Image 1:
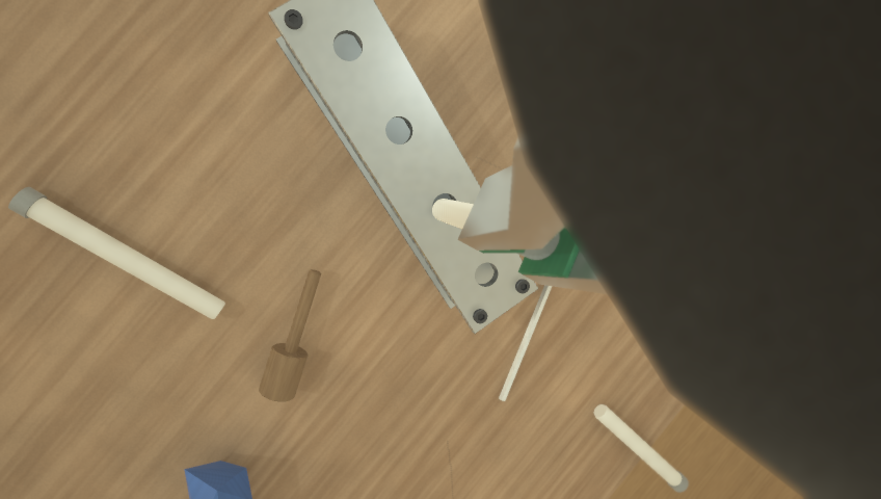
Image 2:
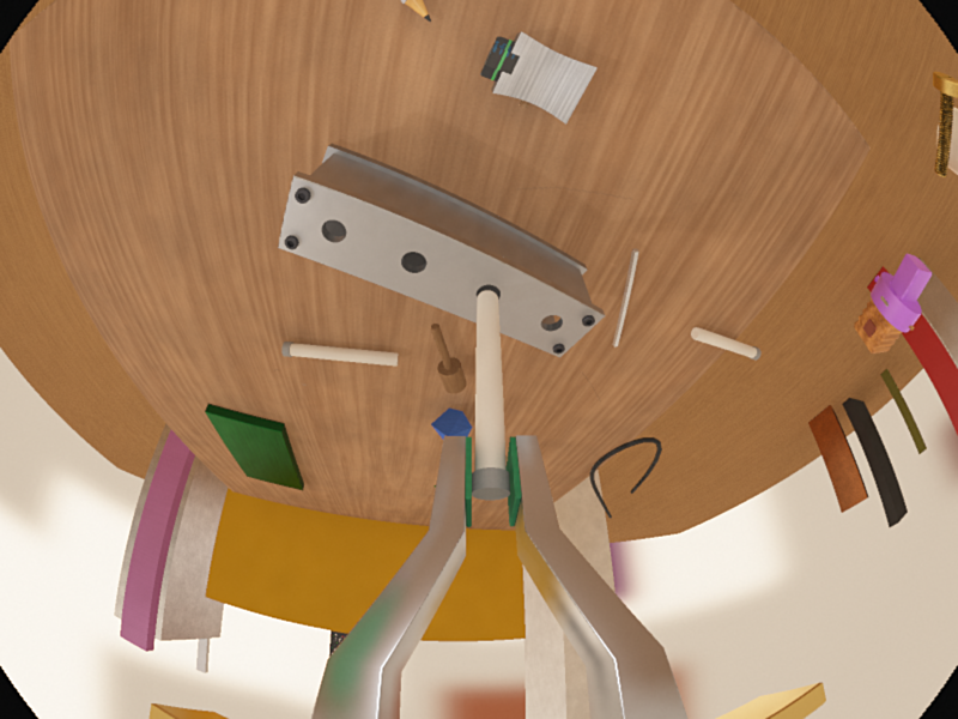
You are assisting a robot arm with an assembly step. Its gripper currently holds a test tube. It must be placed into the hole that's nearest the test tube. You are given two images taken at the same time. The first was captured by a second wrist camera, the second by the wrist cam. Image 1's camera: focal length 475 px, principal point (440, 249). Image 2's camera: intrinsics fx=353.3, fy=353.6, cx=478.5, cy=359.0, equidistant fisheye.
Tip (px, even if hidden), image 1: (442, 209)
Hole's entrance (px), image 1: (445, 206)
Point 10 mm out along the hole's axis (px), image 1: (452, 208)
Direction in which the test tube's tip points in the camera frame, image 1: [-0.25, -0.15, 0.95]
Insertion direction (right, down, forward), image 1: [-0.26, -0.18, 0.95]
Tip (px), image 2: (487, 297)
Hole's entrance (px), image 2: (488, 294)
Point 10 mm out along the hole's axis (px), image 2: (489, 311)
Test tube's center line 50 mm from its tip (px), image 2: (489, 406)
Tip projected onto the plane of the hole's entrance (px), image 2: (487, 297)
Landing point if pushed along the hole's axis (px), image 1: (442, 209)

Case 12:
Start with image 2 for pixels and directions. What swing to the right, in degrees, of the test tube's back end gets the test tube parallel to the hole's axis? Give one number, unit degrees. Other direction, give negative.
1

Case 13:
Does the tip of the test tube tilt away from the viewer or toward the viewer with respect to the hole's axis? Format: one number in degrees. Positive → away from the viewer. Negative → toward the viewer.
1

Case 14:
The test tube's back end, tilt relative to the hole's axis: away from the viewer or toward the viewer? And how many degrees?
Toward, 1 deg

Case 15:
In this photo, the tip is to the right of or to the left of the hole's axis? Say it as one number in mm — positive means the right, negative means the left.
-0.4

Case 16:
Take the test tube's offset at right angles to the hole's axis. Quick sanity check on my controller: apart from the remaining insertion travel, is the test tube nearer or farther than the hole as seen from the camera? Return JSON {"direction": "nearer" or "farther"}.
{"direction": "farther"}

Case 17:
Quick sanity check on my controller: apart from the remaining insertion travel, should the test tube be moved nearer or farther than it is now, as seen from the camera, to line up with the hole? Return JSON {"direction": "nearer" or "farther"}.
{"direction": "nearer"}

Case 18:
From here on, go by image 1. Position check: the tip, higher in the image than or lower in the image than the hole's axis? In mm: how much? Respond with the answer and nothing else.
Lower, 1.5 mm

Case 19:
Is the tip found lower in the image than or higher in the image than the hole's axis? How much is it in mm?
Lower, 1.5 mm

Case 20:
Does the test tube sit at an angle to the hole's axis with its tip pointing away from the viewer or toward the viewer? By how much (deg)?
Away, 1 deg

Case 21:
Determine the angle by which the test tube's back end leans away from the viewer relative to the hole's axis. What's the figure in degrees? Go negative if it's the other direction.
-1
